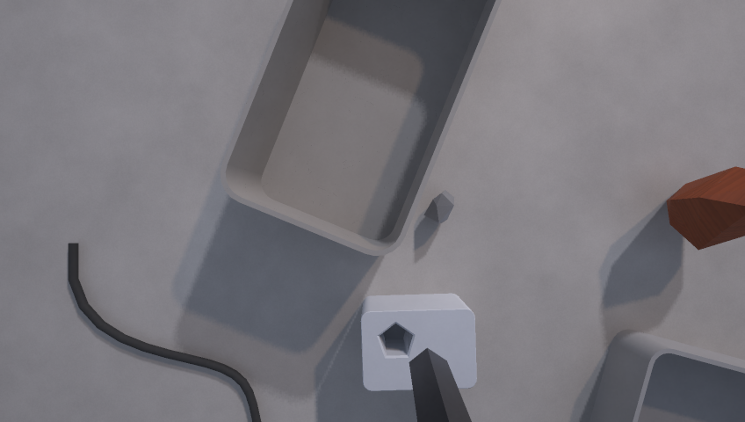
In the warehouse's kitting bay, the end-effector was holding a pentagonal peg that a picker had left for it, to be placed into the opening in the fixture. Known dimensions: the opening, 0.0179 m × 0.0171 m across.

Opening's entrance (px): (396, 341)
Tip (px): (428, 367)
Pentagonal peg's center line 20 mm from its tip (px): (433, 386)
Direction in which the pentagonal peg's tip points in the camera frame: [0.04, 0.01, 1.00]
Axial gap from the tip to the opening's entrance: 33 mm
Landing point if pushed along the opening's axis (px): (420, 342)
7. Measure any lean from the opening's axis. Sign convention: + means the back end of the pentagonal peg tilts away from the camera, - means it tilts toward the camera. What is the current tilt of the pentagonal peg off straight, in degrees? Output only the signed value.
-2
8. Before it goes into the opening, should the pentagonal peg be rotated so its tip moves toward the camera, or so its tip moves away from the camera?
It should be rotated so its tip moves toward the camera.
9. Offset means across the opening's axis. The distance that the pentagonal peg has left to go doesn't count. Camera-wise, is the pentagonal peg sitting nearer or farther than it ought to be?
farther
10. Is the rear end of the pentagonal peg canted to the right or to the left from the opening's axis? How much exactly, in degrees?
Left, 2°
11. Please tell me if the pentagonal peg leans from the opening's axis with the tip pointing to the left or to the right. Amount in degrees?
Right, 2°
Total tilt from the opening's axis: 2°
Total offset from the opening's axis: 12 mm
